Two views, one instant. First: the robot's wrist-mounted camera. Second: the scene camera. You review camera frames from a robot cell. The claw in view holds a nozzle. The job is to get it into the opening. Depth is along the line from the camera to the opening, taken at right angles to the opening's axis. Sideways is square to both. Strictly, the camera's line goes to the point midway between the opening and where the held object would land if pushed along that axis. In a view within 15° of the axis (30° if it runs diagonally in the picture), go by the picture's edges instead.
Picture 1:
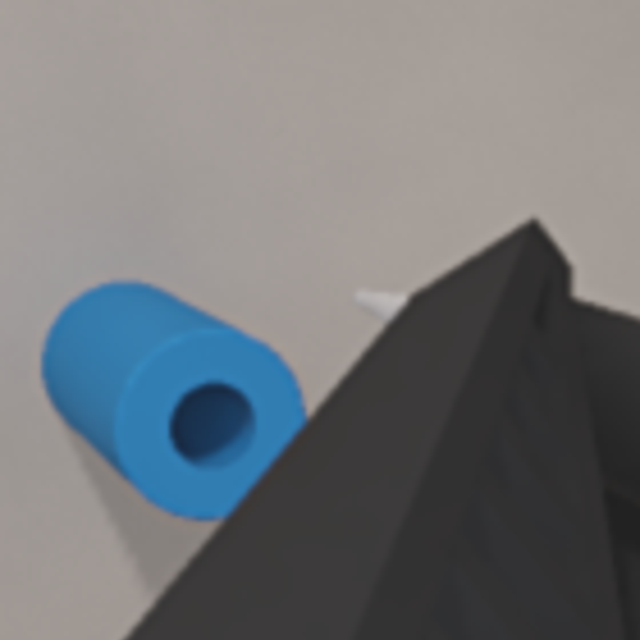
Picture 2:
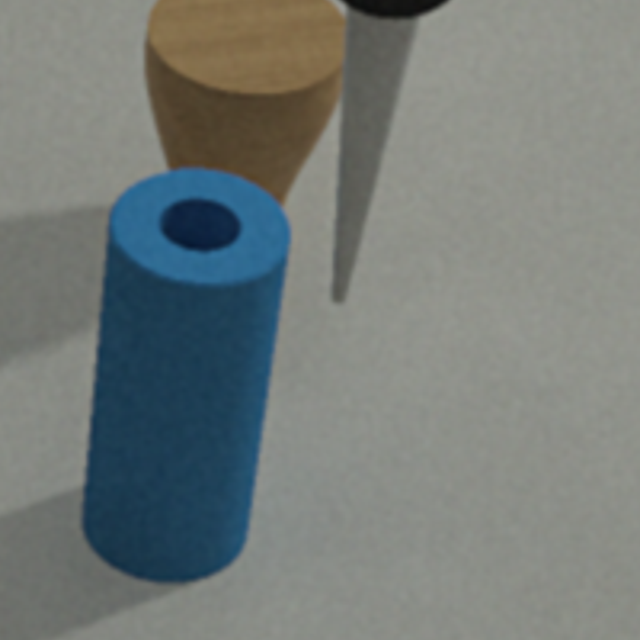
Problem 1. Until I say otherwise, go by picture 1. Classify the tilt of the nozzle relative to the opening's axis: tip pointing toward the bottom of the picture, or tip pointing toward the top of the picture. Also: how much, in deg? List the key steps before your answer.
Tip at [362, 298]
50 mm back along its center line: [544, 370]
If it were straight, that would be at [543, 368]
The difference has a component of 1.0 px toward the bottom of the picture
At about 12.11 px/mm, that's 1.0 / 12.11 = 0.1 mm
Its rear end leans asin(0.1 / 50) = 0° that way
Answer: 0°
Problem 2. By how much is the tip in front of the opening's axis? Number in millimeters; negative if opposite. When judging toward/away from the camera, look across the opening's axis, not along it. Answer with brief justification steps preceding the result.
Picture 1: tip at [362, 298], opening at [212, 425]
Picture 2: tip at [338, 299], opening at [200, 224]
Let g be the gap along the axis, d the offset away from picture 1's camera, and s the offset downward in picture 1
s ≈ -18.7 mm
In picture 1 it looks 4.7 mm out along the axis: 0.29 g + 0.95 d + 0.13 s = 4.7
In picture 2 it looks -6.1 mm out along the axis: 0.77 g - 0.6 d + 0.21 s = -6.1
Solving: g = 2.4 mm, d = 6.8 mm
Answer: -6.8
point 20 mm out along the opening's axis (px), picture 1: [263, 461]
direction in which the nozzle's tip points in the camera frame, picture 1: [-0.37, -0.09, 0.92]
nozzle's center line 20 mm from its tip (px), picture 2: [362, 149]
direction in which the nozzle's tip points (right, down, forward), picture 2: [-0.02, 0.69, 0.72]
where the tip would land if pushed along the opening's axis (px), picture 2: [335, 317]
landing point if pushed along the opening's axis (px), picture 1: [355, 295]
